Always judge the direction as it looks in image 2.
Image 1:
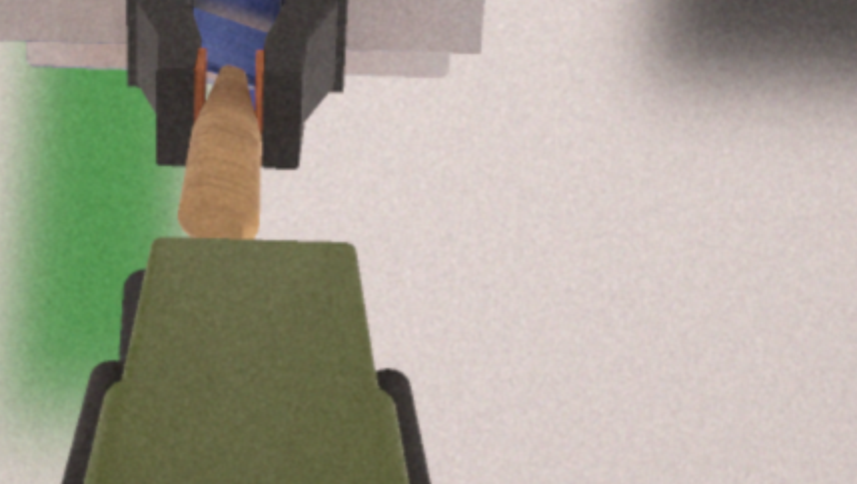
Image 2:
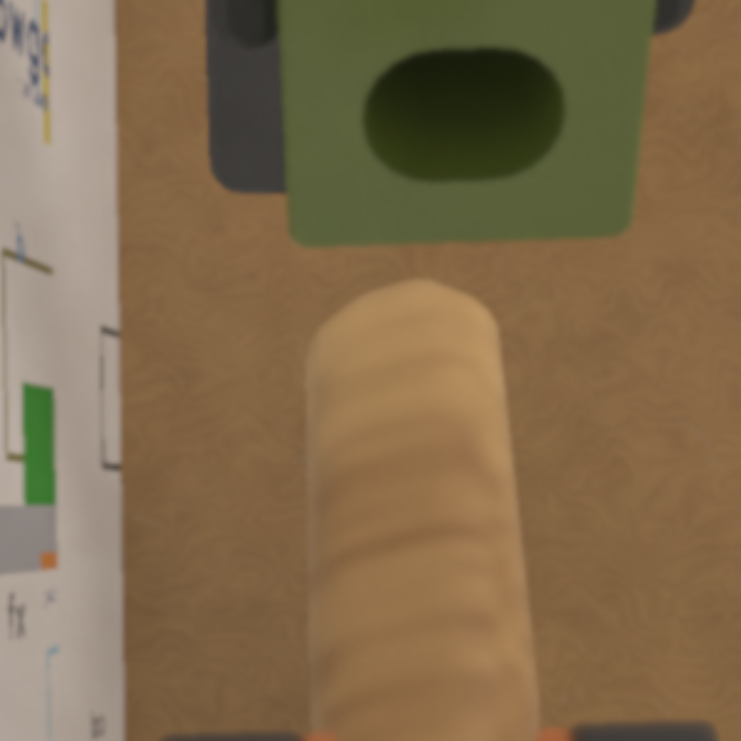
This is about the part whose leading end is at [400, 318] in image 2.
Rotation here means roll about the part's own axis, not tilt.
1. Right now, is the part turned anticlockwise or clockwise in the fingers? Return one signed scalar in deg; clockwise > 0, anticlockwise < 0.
-18

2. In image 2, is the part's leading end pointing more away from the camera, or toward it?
away
